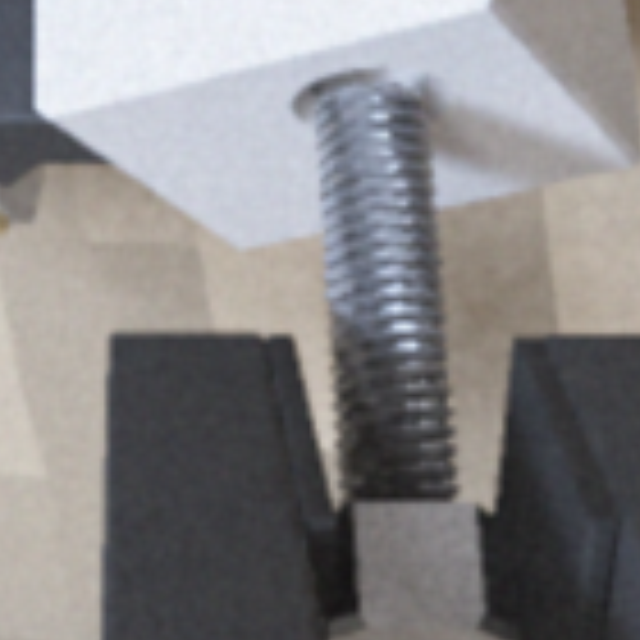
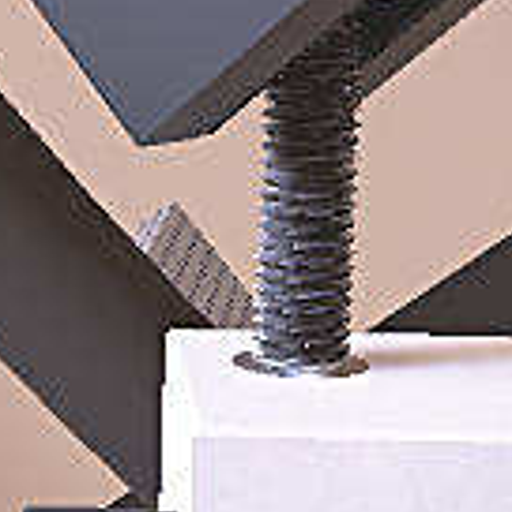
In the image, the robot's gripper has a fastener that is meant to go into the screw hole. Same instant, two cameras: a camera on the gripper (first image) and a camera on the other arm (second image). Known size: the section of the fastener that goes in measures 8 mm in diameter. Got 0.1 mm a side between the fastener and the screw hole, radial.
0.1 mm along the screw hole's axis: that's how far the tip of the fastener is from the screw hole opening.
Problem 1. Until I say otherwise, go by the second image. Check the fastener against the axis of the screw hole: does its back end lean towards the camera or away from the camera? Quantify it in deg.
0.0 deg
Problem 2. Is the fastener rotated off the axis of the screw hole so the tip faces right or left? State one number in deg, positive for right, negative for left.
0.0
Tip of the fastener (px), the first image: [371, 104]
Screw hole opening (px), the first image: [371, 102]
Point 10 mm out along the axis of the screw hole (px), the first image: [380, 238]
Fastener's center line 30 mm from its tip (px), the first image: [402, 538]
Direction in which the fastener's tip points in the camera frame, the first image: [0.01, -0.90, 0.43]
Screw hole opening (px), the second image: [299, 362]
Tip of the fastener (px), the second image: [300, 360]
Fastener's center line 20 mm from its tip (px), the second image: [311, 111]
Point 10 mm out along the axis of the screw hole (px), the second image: [305, 239]
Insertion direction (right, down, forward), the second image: [-0.02, 0.99, 0.17]
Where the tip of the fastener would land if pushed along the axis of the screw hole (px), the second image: [299, 362]
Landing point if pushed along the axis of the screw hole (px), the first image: [371, 102]
